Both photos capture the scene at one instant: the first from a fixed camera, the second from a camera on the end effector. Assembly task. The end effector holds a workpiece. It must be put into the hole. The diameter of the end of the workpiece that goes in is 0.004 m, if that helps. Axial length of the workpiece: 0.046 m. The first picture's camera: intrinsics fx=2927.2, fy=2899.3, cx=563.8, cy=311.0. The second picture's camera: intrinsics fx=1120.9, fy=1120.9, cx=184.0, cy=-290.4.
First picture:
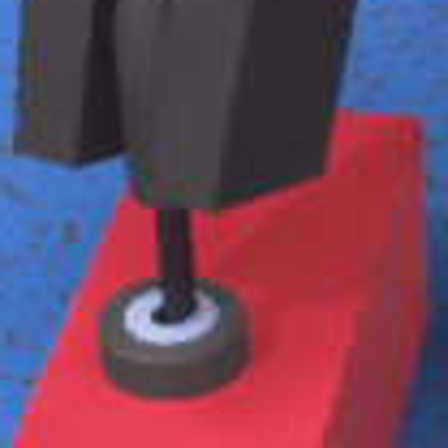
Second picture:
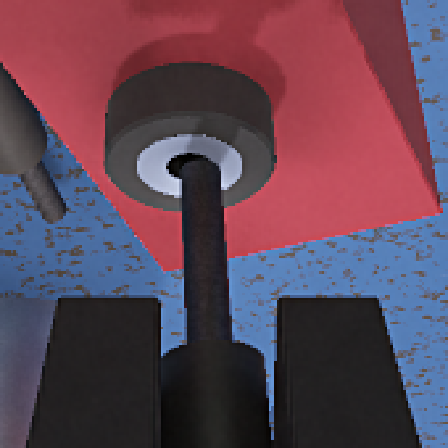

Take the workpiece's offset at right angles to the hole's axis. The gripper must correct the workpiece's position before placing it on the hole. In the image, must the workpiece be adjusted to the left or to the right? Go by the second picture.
To the left
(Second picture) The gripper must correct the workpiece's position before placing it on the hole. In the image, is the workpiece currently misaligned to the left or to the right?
To the right
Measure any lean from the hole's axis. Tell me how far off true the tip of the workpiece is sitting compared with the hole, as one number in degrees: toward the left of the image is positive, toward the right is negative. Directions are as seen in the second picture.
2°
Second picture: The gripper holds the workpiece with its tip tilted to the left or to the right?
The tip is tilted to the left.
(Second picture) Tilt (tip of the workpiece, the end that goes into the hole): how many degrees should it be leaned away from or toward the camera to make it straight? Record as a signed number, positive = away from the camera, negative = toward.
2°
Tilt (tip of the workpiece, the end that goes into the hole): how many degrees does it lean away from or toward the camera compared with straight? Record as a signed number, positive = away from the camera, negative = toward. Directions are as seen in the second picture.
-2°
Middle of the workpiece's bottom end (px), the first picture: (180, 314)
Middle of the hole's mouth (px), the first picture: (170, 315)
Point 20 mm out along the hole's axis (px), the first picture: (156, 167)
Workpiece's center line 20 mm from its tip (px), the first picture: (169, 171)
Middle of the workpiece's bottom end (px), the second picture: (199, 165)
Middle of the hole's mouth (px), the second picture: (189, 166)
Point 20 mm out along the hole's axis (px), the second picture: (190, 385)
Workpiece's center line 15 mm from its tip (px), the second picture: (208, 326)
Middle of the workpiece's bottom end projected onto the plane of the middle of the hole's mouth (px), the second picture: (199, 163)
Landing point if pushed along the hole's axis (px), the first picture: (180, 315)
